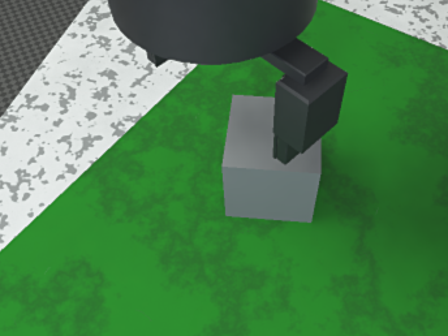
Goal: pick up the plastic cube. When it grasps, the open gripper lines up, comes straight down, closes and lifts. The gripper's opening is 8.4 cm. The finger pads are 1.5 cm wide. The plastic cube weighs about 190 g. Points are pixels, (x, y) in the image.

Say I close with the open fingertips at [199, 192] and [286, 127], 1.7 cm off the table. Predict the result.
It slips out as the fingers close.
